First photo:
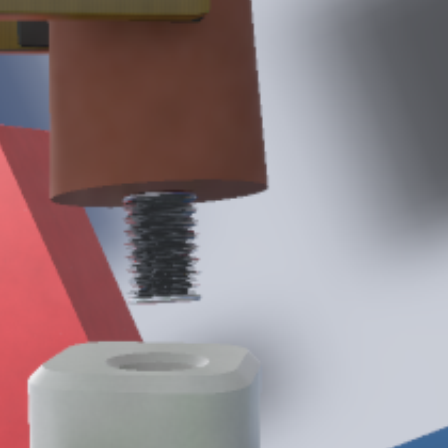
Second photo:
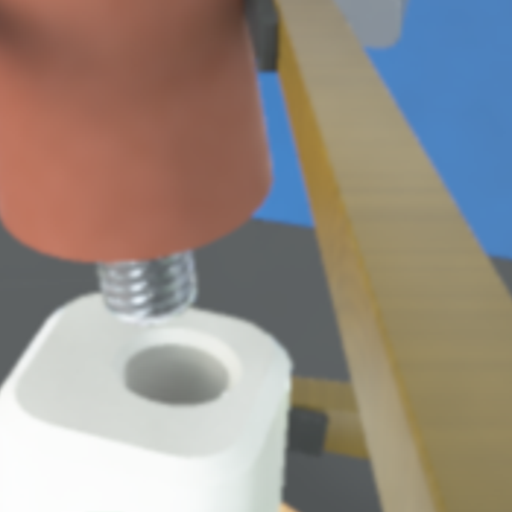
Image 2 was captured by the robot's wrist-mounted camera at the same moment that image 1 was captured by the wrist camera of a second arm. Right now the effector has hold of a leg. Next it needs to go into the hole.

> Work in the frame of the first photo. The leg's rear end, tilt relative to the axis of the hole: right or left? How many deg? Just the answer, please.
2.6° left

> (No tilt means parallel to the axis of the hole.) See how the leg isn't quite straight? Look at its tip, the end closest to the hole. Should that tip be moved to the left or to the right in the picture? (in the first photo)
Left

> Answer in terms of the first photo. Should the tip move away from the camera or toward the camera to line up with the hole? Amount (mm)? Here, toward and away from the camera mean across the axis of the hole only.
3 mm toward

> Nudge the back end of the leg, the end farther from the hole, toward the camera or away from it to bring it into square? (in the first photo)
Toward the camera

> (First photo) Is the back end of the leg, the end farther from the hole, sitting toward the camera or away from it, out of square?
Away from it
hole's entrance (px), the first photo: (156, 361)
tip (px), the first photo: (164, 302)
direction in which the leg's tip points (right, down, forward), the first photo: [0.05, 0.99, 0.09]
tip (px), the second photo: (150, 298)
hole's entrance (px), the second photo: (176, 365)
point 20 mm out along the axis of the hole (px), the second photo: (185, 199)
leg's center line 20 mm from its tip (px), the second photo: (126, 131)
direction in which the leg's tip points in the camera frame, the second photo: [0.14, 0.93, 0.35]
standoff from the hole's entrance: 7 mm
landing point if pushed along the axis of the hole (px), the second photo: (147, 356)
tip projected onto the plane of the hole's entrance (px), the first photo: (165, 356)
